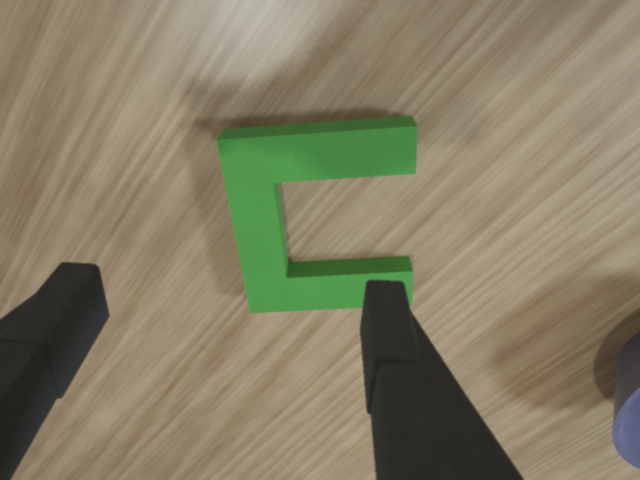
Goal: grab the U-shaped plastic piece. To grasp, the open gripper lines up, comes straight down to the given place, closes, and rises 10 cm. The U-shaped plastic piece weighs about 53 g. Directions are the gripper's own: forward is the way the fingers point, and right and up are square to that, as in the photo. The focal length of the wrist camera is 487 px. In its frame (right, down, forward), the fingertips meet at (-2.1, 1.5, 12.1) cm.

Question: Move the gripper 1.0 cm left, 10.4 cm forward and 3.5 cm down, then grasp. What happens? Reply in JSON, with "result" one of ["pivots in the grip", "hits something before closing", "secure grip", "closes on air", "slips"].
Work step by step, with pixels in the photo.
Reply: Open fingertips: (183, 212) and (320, 220)
Their height above the table: 0.4 cm
Way in: clear.
The fingers overlap it by 1.0 cm from their tips.
Width at the pads: 2.2 cm
Once gripped, the pads press on it about 5° from head-on.
Weight: about 53 g
Center of mass: (308, 224), 2.4 cm horizontally from the middle of where it's gripped
The pads can hold that.
Answer: {"result": "secure grip"}

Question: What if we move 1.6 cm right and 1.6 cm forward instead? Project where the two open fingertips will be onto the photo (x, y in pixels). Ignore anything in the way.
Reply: (186, 259) and (416, 272)

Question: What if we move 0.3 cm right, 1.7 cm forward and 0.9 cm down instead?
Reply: (142, 281) and (364, 293)

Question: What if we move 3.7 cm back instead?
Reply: (26, 415) and (374, 433)

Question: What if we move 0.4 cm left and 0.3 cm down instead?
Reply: (91, 301) and (344, 315)

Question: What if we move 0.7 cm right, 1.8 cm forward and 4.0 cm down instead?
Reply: (171, 357) and (368, 367)

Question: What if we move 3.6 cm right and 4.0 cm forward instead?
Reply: (267, 220) and (466, 231)

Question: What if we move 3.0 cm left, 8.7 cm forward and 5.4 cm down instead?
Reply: (132, 265) and (272, 273)

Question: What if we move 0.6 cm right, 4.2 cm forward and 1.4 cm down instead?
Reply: (178, 249) and (367, 260)
